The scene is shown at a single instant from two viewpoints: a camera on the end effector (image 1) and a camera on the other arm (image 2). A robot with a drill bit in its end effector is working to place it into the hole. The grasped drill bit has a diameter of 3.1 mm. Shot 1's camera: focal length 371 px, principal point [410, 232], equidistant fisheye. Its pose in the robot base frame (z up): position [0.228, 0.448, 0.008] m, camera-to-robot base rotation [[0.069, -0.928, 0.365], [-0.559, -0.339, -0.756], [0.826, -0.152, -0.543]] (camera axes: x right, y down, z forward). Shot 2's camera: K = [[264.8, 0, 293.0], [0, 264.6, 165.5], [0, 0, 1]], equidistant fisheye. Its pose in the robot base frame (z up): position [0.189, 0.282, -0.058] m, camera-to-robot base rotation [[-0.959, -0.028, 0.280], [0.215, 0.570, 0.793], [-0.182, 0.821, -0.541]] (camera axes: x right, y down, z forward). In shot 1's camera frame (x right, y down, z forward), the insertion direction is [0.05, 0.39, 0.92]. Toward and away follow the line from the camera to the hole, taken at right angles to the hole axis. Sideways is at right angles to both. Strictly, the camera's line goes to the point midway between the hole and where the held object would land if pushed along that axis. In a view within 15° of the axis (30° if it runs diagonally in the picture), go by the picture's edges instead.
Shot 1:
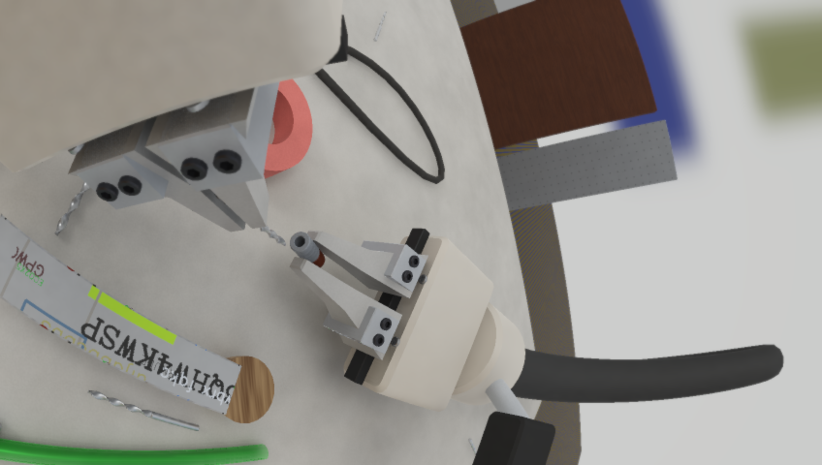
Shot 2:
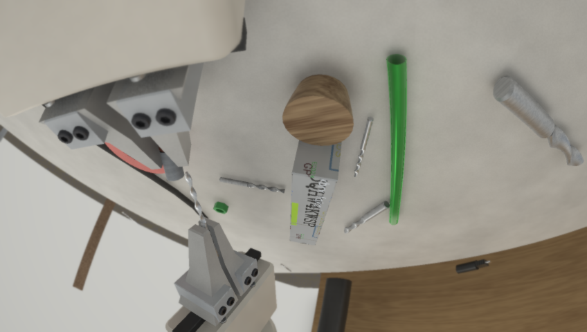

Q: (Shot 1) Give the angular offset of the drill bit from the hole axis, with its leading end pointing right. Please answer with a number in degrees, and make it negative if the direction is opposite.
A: -1
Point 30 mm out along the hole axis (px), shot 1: [270, 207]
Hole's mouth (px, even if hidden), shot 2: [175, 177]
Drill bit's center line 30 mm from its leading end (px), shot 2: [204, 224]
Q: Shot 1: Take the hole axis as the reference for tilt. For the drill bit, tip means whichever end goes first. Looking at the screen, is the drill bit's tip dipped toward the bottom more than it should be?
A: No
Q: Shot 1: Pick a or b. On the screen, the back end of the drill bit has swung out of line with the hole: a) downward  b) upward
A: a
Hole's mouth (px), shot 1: [299, 241]
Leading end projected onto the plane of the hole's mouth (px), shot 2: [186, 171]
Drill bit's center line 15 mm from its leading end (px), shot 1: [268, 232]
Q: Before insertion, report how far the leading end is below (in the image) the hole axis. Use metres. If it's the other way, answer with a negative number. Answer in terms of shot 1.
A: 0.0009
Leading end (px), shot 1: [283, 243]
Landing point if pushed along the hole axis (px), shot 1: [283, 243]
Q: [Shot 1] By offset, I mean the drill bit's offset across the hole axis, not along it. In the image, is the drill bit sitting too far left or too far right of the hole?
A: Left
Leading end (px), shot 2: [186, 172]
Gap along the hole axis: 0.0005 m
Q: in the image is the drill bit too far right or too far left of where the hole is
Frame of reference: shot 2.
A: too far right
